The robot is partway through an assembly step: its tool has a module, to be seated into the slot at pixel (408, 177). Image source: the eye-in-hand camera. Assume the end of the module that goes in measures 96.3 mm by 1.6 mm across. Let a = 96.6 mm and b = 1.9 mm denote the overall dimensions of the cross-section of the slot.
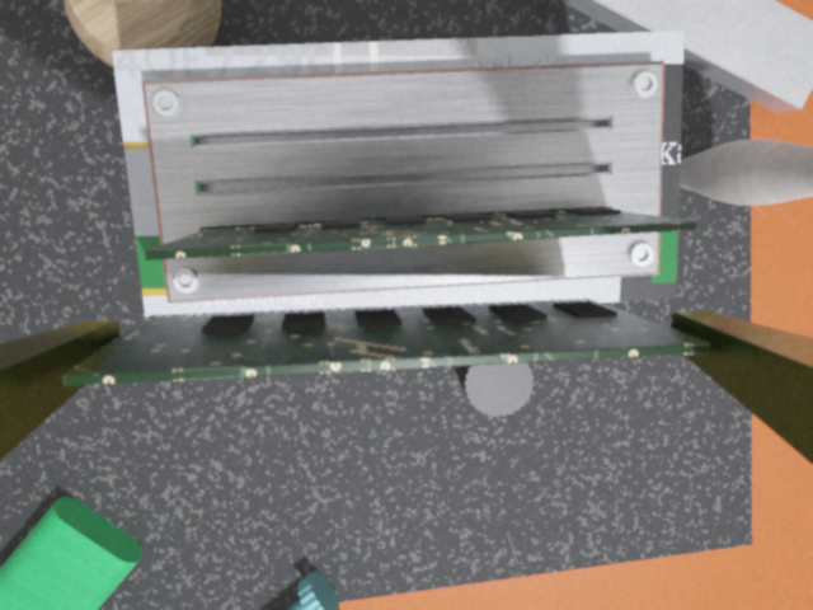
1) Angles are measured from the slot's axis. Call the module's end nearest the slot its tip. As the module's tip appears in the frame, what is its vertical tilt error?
Tip tilted down

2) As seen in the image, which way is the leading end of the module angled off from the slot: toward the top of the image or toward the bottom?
bottom

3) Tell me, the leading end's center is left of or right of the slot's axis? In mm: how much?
7.5 mm left

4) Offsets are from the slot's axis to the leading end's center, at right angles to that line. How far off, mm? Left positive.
7.5 mm

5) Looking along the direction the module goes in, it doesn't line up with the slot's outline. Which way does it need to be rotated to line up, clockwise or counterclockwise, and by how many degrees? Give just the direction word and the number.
counterclockwise 2.0

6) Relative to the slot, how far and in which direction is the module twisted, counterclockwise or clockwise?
It's twisted 2.0° clockwise.

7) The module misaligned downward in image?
Yes

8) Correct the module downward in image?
No

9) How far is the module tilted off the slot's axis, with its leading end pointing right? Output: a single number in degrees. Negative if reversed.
-3.8

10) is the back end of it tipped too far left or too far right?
right

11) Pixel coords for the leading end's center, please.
(378, 309)

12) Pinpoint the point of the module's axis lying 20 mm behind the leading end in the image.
(388, 326)

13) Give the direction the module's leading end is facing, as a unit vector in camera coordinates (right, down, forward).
[-0.14, -0.15, 0.98]

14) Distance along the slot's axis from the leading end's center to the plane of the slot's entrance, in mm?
Hard to tell when looking along the axis: probably 4 to 21 mm. A look from the side would settle it.

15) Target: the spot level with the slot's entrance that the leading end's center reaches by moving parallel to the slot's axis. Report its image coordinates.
(377, 297)
